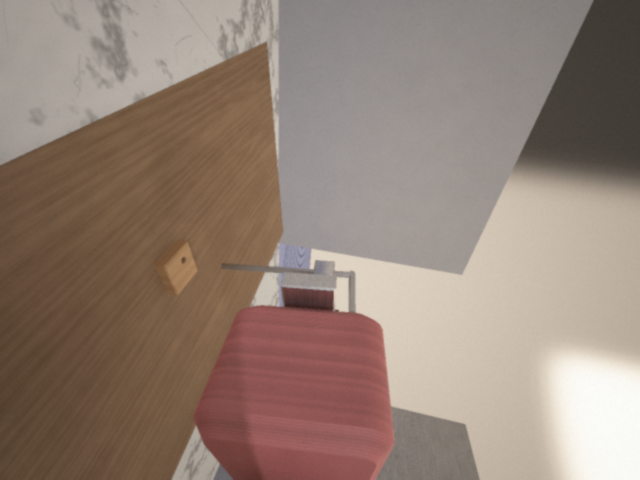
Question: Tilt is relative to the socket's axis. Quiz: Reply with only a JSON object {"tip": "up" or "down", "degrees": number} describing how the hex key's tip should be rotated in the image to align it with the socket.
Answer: {"tip": "up", "degrees": 7}
